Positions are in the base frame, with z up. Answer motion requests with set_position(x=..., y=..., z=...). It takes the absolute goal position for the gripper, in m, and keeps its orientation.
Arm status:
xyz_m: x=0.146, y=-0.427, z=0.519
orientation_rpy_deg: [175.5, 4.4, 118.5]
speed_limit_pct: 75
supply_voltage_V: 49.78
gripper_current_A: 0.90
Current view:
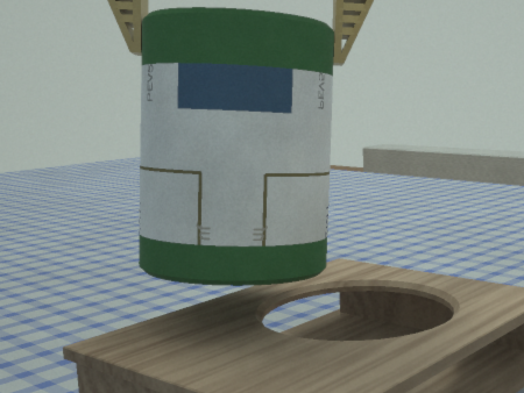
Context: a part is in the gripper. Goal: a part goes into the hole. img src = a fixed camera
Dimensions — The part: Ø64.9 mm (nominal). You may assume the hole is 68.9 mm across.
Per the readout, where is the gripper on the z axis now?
0.519
